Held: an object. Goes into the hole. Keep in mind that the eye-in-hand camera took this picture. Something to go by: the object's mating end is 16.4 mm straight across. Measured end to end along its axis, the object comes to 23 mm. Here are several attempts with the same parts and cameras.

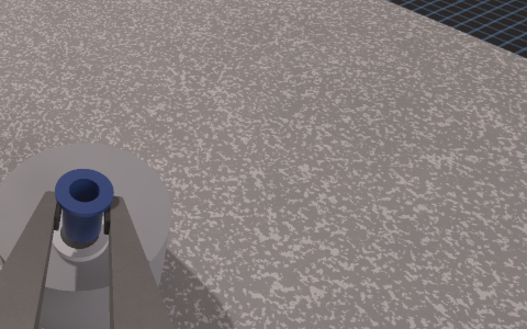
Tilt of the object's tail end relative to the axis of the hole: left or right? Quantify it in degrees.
6° right
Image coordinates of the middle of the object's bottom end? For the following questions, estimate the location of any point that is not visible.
(81, 225)
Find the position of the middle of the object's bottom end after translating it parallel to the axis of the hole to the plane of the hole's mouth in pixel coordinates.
(82, 228)

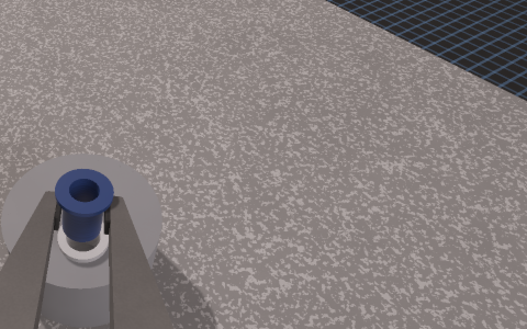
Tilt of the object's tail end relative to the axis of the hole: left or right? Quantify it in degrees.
4° right
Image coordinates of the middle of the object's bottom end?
(81, 225)
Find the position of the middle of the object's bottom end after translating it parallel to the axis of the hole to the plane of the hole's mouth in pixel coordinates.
(83, 253)

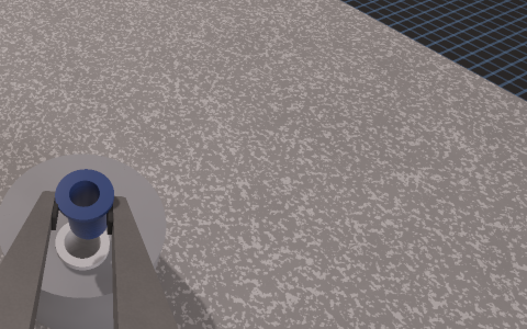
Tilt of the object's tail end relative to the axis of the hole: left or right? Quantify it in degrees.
4° left
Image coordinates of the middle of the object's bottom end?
(88, 221)
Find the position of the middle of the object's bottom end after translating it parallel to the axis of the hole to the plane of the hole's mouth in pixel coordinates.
(88, 241)

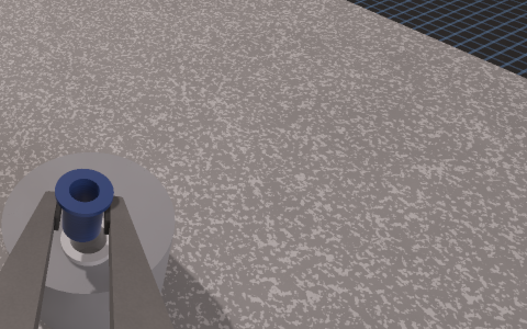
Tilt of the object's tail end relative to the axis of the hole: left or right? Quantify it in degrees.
6° right
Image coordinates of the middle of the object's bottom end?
(81, 225)
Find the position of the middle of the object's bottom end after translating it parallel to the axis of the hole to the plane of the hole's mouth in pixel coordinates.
(83, 240)

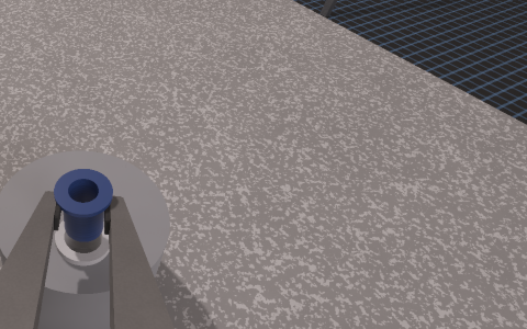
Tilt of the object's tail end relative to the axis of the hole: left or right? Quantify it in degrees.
2° left
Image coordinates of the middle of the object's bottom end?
(83, 225)
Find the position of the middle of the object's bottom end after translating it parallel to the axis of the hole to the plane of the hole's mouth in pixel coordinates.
(83, 236)

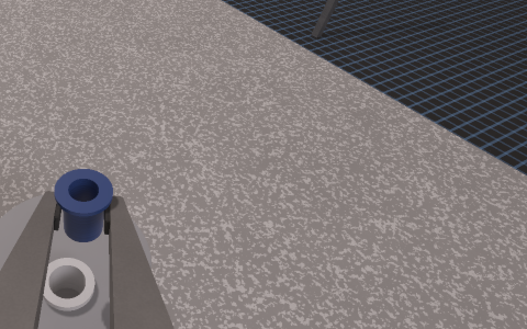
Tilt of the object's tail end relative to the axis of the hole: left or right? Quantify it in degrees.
2° left
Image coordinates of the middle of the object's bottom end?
(83, 226)
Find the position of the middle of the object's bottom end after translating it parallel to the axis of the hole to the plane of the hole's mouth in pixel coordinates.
(80, 260)

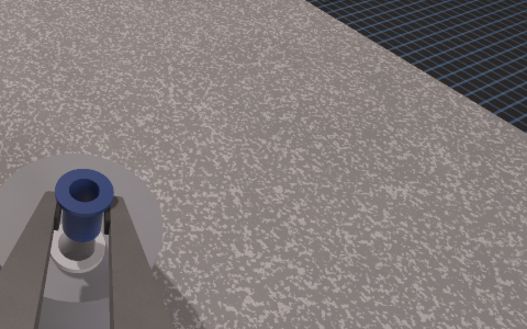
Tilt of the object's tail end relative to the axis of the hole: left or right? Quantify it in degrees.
0°
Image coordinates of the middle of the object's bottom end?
(81, 225)
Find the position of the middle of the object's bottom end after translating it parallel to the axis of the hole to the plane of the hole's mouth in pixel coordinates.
(80, 239)

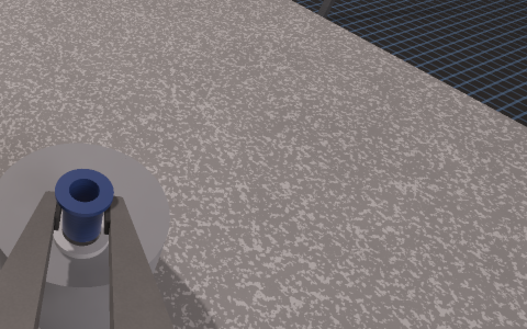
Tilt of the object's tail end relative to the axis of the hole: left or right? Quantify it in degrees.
0°
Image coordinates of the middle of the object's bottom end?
(81, 225)
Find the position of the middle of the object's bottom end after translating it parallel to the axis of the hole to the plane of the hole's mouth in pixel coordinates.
(81, 229)
